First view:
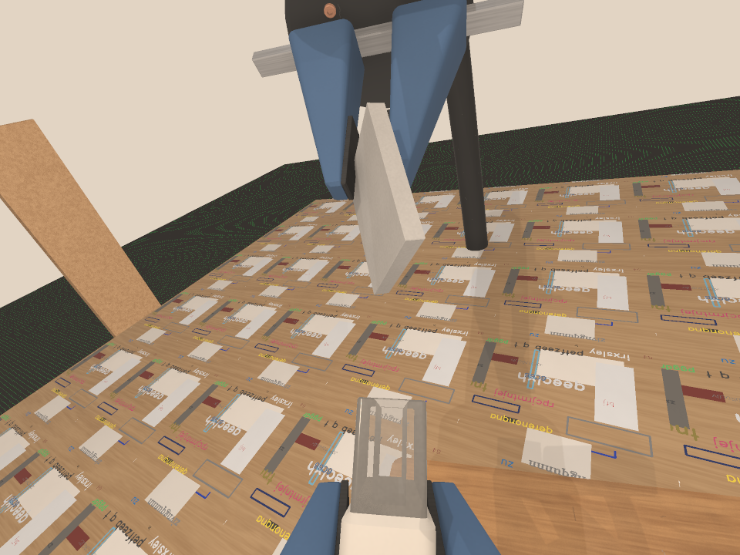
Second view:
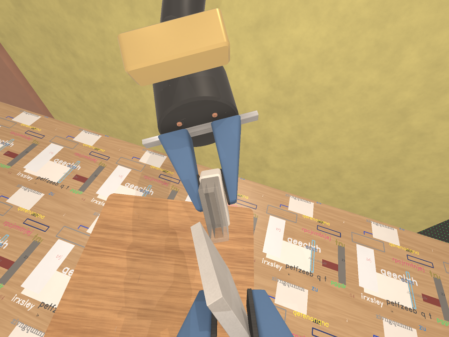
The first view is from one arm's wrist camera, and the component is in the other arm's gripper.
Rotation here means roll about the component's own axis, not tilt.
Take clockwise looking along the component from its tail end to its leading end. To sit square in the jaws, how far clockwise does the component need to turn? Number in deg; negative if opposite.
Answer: 26
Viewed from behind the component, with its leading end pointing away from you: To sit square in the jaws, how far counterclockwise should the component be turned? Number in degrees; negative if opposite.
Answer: -26
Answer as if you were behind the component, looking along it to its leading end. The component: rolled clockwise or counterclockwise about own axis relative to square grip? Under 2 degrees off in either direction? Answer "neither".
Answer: counterclockwise
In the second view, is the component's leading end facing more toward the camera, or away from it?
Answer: away
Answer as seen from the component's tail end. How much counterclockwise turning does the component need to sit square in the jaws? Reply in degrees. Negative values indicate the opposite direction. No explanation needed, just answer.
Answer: -26
